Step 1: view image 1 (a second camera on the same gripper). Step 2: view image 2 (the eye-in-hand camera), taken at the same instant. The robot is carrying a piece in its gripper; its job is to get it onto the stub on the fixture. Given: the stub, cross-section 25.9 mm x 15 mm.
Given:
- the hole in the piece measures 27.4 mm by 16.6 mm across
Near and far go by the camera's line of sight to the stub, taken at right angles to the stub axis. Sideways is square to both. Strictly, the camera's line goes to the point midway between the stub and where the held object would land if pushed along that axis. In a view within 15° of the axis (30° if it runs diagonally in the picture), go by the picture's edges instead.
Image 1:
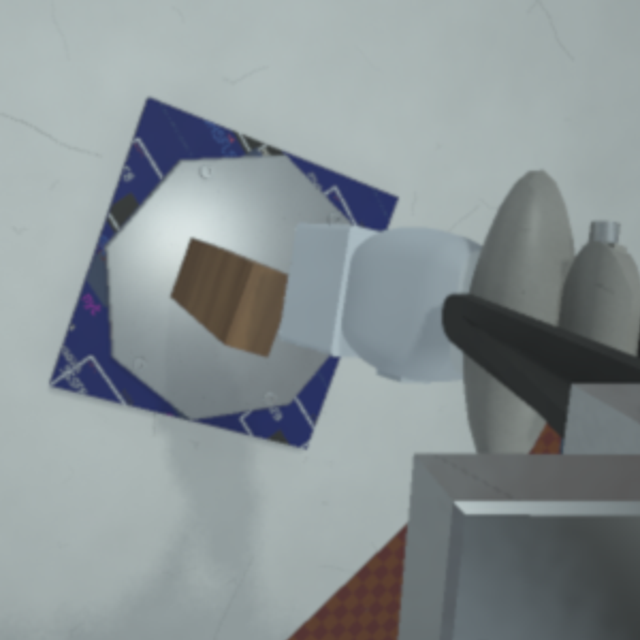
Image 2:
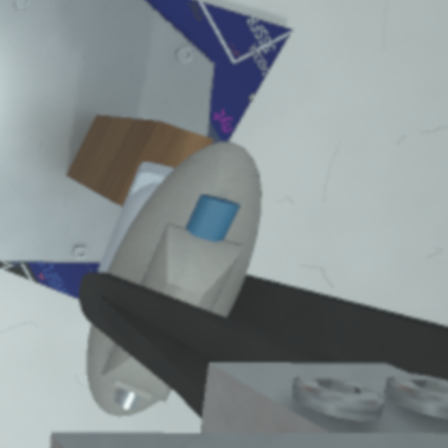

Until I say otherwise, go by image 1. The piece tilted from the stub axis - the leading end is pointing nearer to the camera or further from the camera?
Nearer

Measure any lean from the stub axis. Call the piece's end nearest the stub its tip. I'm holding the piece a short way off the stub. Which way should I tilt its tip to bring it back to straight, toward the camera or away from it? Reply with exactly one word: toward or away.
away

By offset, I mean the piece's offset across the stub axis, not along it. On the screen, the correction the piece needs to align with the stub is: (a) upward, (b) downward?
(b) downward

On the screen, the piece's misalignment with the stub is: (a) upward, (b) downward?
(a) upward

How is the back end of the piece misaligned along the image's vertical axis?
Tilted up

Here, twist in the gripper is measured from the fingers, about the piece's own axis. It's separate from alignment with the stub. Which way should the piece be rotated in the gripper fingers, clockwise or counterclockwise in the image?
Counterclockwise

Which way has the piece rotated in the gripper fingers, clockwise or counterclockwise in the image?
Clockwise

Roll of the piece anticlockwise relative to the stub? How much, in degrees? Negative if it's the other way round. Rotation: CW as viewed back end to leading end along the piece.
7

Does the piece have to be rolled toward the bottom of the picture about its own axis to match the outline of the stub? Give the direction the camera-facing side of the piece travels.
No
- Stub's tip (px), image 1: (260, 311)
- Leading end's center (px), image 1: (313, 285)
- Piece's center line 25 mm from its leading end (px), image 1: (398, 299)
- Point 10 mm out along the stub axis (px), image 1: (275, 320)
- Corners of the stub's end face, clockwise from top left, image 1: (253, 263), (297, 277), (268, 358), (224, 345)
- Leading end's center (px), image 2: (161, 226)
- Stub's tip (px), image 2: (163, 172)
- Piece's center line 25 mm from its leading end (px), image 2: (162, 253)
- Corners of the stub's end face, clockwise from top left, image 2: (159, 120), (214, 139), (166, 223), (115, 203)
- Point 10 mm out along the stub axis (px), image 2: (178, 177)
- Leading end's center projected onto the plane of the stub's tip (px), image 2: (135, 212)
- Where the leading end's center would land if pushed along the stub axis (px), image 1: (280, 271)

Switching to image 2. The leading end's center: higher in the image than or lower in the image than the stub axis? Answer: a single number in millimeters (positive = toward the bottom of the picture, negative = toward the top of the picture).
13.2

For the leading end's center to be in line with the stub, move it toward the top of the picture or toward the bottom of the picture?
Up
